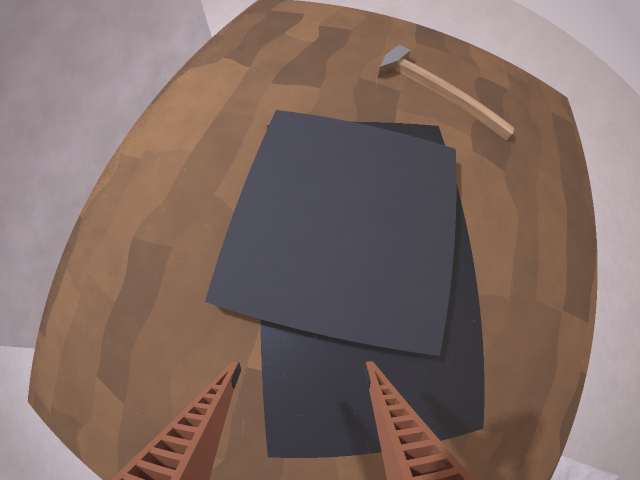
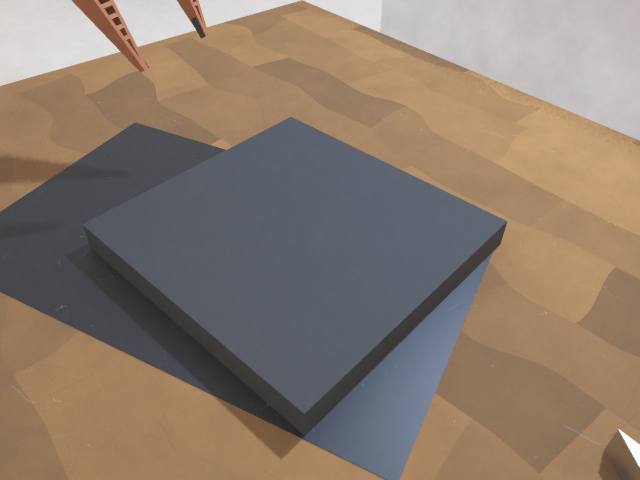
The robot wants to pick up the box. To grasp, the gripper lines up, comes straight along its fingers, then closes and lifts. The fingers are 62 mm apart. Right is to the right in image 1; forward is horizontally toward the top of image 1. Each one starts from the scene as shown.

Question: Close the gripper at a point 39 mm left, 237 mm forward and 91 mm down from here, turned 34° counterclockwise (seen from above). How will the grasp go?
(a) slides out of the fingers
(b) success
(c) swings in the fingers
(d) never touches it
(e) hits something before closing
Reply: a

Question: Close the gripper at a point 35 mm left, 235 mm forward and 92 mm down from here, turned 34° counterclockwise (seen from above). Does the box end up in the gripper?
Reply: No.

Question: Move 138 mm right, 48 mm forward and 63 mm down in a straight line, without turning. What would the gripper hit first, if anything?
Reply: Nothing
